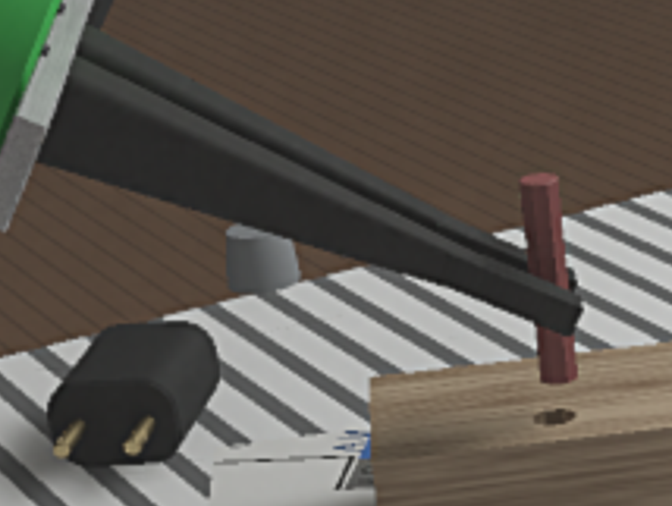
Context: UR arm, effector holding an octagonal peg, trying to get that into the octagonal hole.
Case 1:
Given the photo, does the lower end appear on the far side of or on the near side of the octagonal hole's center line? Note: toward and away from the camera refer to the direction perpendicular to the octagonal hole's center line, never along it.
far side

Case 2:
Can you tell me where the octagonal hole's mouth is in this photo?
(554, 417)

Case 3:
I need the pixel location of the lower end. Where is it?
(559, 378)

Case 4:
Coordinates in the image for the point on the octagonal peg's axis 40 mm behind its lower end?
(539, 193)

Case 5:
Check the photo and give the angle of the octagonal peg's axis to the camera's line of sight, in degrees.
69 deg

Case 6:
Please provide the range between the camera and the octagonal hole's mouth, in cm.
58.6 cm

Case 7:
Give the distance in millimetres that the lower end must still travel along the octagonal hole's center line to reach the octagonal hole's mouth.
7.2 mm

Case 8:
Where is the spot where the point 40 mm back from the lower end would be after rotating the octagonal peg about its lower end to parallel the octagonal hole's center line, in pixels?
(539, 192)

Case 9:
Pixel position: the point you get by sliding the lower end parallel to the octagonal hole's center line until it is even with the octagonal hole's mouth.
(562, 410)

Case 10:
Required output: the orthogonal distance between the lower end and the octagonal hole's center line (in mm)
3.6 mm

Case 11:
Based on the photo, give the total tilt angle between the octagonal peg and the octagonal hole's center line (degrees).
0 deg
